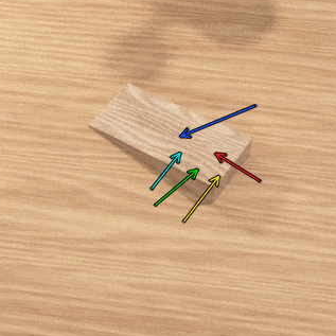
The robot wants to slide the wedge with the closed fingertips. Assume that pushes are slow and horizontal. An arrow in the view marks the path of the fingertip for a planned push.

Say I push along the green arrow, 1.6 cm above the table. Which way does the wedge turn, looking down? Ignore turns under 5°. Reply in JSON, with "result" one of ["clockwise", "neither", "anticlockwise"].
{"result": "anticlockwise"}
